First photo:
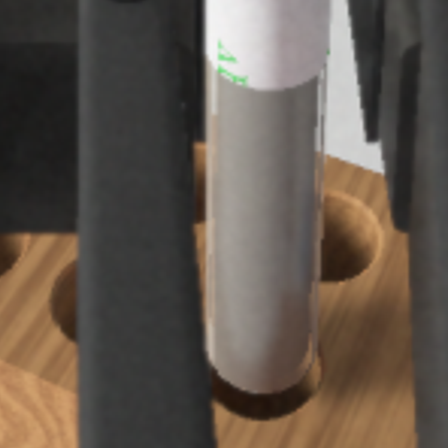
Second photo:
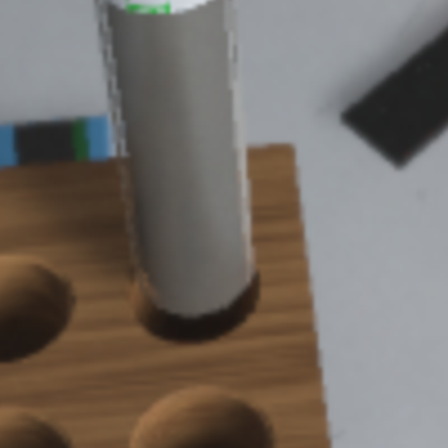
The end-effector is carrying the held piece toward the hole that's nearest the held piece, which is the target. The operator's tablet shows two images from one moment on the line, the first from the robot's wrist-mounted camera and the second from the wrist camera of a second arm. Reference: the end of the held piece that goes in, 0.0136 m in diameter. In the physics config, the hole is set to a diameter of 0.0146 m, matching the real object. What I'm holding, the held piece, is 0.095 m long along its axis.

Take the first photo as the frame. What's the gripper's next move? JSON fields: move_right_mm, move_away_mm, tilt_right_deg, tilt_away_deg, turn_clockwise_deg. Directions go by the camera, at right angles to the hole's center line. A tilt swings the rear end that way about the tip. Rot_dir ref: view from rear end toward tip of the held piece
{"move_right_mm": 0.0, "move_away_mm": 0.4, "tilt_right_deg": 0, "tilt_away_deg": 0, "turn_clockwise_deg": 0}
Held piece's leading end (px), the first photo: (261, 348)
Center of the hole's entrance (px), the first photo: (261, 362)
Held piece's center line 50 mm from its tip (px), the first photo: (268, 23)
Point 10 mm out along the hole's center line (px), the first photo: (262, 303)
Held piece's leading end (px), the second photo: (195, 272)
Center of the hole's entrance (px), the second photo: (193, 289)
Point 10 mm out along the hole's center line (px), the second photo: (187, 235)
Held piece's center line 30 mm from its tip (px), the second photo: (175, 90)
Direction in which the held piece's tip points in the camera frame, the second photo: [-0.03, 0.70, 0.71]
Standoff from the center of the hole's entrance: 0.0029 m
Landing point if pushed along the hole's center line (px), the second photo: (196, 288)
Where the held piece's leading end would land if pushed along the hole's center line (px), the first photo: (261, 365)
